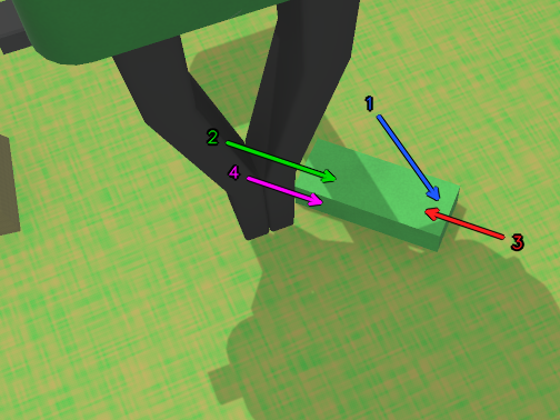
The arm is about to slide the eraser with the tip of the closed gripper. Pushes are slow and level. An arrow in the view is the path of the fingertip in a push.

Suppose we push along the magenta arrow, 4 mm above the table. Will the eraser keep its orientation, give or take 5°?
No.
